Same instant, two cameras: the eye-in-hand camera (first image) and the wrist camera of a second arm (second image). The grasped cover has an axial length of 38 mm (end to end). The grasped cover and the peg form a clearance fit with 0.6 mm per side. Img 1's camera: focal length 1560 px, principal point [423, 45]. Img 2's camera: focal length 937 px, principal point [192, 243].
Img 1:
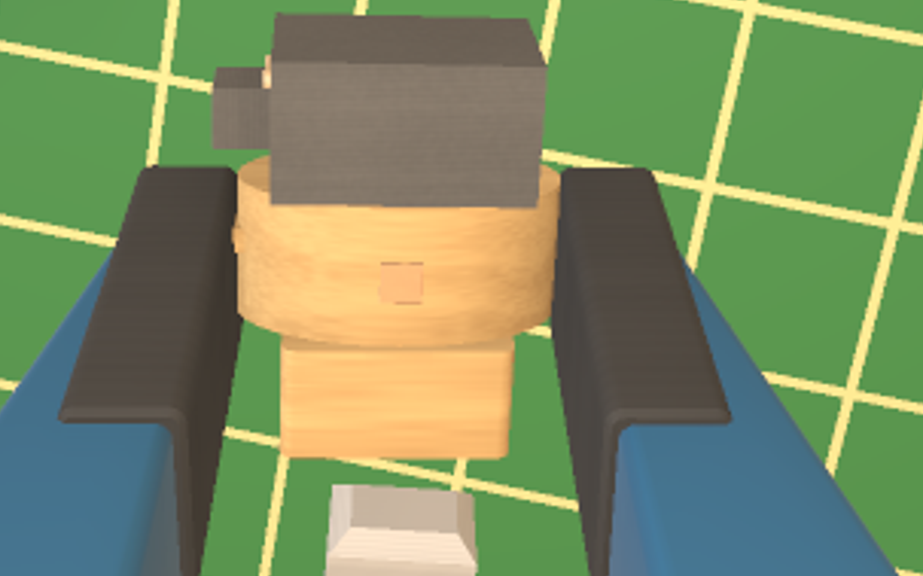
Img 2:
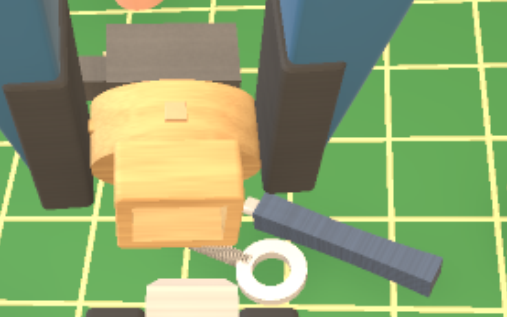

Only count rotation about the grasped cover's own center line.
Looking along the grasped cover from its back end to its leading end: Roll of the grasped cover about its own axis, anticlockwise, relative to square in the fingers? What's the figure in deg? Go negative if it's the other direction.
2.7
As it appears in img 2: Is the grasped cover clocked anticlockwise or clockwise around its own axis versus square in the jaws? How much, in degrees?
Clockwise, 2.7°
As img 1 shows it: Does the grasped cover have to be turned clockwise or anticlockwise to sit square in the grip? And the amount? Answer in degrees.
Clockwise, 2.7°
